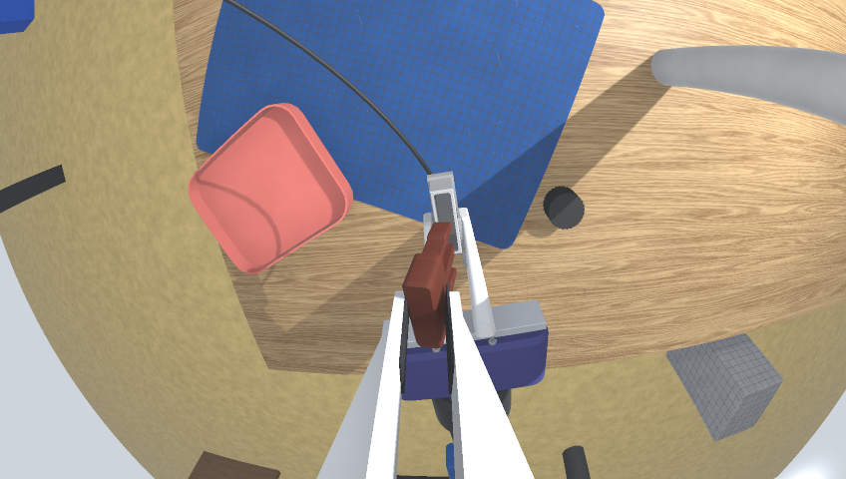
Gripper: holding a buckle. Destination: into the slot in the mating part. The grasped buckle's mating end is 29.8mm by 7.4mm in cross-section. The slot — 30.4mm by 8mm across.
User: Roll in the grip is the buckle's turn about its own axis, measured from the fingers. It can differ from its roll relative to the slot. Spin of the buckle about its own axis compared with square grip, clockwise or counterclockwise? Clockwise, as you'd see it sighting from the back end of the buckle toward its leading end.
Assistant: Counterclockwise
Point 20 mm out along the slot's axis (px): [447, 239]
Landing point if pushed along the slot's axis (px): [444, 227]
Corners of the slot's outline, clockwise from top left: [433, 194], [450, 192], [458, 251], [442, 253]
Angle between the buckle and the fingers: 16°

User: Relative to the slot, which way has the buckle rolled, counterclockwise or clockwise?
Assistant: Clockwise

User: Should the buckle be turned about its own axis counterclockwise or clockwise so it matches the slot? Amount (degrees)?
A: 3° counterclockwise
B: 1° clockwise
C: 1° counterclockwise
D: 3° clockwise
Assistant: A

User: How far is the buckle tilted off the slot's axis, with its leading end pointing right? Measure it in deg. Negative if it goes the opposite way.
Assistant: 14

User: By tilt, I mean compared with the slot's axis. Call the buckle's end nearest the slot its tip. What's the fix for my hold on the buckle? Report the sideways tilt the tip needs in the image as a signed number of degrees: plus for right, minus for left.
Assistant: -14°

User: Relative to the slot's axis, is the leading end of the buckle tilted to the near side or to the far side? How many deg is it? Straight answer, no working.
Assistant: 14° to the near side

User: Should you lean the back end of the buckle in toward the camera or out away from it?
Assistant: toward
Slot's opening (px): [446, 223]

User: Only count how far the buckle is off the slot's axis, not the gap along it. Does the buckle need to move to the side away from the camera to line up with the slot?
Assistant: No

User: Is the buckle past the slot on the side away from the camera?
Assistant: Yes
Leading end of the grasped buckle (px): [445, 248]
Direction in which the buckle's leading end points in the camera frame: [0.24, -0.60, 0.76]
